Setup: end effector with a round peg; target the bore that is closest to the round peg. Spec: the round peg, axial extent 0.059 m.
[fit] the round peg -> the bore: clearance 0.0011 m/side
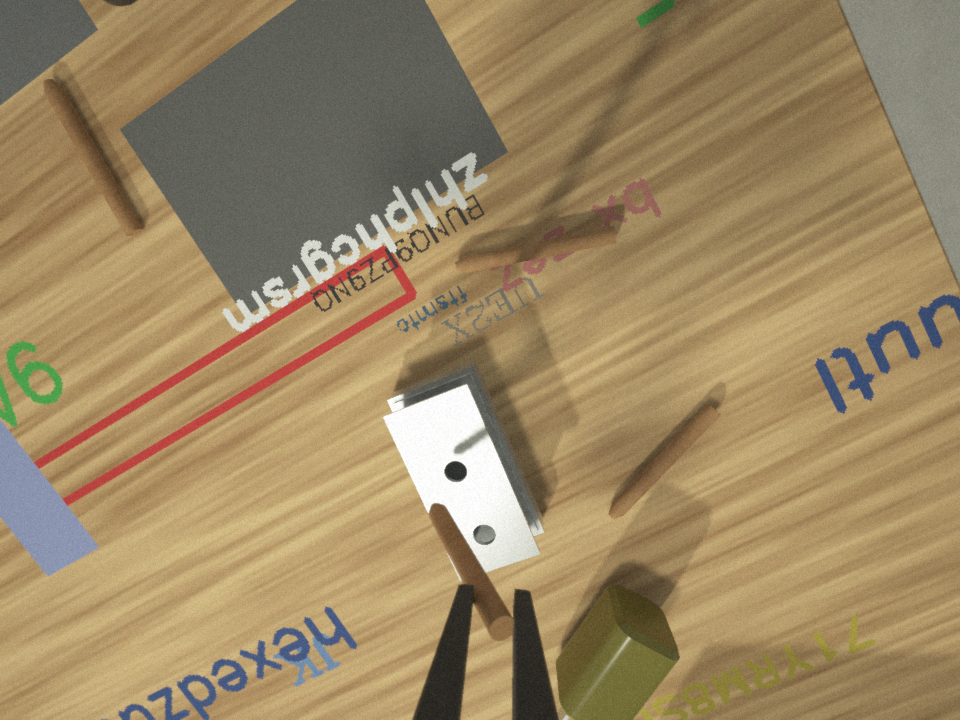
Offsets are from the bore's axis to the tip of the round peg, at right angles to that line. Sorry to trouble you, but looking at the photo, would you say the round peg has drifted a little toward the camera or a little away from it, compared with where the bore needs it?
away

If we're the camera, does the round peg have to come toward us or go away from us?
toward us

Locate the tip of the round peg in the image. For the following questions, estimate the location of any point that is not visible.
[435, 507]

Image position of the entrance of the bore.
[455, 471]

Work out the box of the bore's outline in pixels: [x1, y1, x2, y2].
[443, 460, 467, 482]

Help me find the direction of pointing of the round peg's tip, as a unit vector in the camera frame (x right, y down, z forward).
[-0.33, -0.21, 0.92]

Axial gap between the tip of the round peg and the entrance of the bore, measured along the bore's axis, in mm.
22.4 mm

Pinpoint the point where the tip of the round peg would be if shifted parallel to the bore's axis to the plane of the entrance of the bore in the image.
[443, 477]

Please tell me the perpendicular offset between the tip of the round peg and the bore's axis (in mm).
4.9 mm
